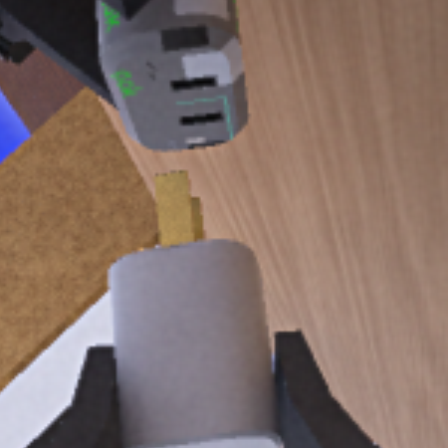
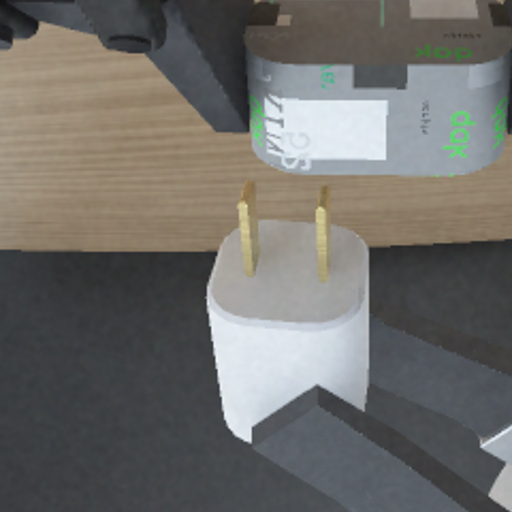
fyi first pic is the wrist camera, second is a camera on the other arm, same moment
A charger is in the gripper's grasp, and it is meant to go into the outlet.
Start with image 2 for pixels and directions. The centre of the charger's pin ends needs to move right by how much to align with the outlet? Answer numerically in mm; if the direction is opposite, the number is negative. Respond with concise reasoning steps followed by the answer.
Tip at [284, 193], outlet at [379, 127]
Gap along the axis ≈ 9.0 mm
Pushed straight in, it lands at [281, 149]
Its miss has a component of 97.9 px left
Scale that way ≈ 6.25 px/mm
Offset = 97.9 / 6.25 = 15.7 mm
Final answer: 15.7
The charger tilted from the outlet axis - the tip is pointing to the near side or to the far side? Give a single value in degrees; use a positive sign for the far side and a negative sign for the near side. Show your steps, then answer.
Tip at [284, 193]
50 mm back along its center line: [297, 388]
If it were straight, that would be at [296, 391]
The difference has a component of 3.1 px to the far side
At about 3.81 px/mm, that's 3.1 / 3.81 = 0.8 mm
Its back end leans asin(0.8 / 50) = 1° that way, so its tip points to the near side
Final answer: -1
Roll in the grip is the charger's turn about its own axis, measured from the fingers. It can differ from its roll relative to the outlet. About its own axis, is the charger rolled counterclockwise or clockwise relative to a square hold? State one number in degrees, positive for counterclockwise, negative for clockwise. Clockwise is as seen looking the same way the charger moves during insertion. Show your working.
Across its tip, its midline runs from [241, 190] to [327, 196]
Square in the fingers, that would run from [240, 195] to [327, 192]
So it's rolled about 10° counterclockwise
Final answer: 10
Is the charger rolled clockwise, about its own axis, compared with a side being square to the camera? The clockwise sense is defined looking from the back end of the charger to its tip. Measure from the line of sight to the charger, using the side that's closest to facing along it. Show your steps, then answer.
Across its tip, its midline runs from [241, 190] to [327, 196]
Square to the camera, that would run from [240, 196] to [327, 191]
So it's rolled about 12° counterclockwise
Final answer: no
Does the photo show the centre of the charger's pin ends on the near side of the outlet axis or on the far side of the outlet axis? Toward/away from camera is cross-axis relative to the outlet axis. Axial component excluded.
near side
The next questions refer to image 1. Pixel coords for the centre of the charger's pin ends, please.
[178, 187]
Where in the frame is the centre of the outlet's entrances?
[198, 102]
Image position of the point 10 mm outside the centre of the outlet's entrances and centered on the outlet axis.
[202, 151]
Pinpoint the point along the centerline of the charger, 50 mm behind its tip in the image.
[204, 440]
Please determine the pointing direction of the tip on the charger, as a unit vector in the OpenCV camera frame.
[-0.10, -0.96, 0.28]
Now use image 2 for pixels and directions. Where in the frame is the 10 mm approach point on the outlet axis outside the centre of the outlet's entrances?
[378, 176]
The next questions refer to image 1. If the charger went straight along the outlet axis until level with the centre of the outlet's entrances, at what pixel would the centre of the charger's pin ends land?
[174, 145]
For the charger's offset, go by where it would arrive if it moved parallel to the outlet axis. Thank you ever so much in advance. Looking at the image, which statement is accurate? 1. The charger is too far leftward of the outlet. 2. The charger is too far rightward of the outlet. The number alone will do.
1
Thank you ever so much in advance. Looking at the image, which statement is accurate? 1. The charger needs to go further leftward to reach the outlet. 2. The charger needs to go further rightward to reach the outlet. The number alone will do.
2
